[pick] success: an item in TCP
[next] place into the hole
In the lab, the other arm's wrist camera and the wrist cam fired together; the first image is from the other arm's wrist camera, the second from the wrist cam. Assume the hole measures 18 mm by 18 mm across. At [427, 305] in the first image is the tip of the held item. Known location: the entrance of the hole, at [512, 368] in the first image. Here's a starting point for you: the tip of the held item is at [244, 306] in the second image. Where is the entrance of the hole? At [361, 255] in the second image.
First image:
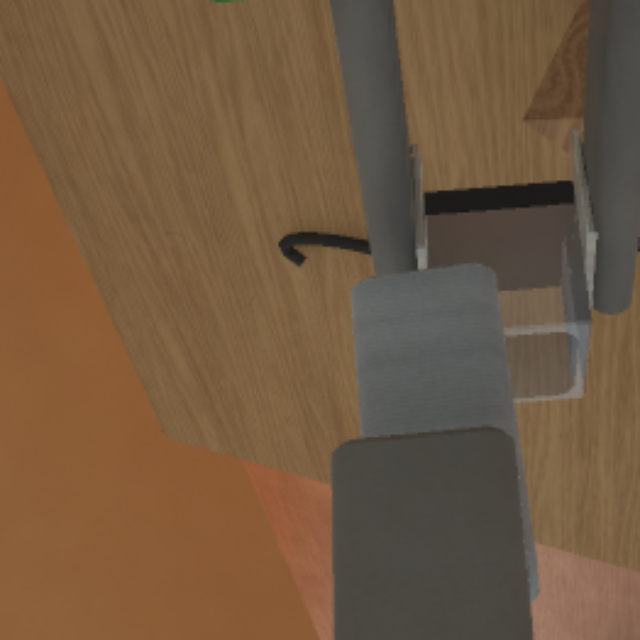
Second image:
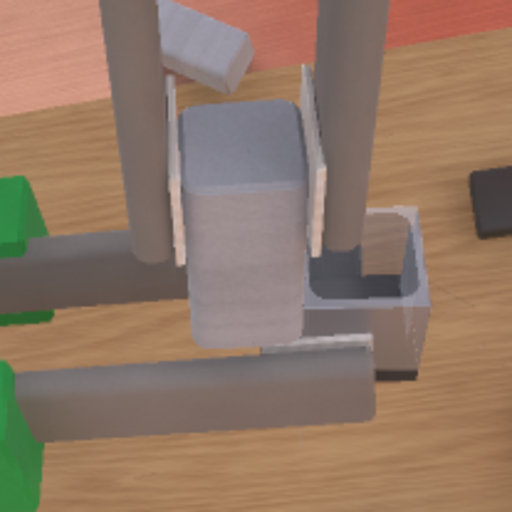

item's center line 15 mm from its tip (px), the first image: [439, 411]
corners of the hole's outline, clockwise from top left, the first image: [445, 340], [580, 330], [574, 394], [451, 404]
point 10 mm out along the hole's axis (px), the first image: [519, 432]
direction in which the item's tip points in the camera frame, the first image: [-0.09, -0.87, 0.48]
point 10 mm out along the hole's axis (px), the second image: [365, 217]
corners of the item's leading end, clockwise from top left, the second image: [193, 271], [289, 265], [298, 342], [198, 348]
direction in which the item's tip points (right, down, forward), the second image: [0.08, 0.60, 0.79]
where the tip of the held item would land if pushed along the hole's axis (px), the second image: [244, 310]
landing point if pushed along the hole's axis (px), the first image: [427, 297]

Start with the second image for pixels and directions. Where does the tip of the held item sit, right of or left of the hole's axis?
left

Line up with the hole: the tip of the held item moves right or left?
right

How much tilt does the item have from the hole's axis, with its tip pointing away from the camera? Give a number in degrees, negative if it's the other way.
-2.3

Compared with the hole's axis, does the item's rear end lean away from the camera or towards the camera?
away

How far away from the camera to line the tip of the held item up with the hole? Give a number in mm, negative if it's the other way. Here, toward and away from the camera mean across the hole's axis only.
12.6

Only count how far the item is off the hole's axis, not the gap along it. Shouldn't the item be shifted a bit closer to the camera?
No
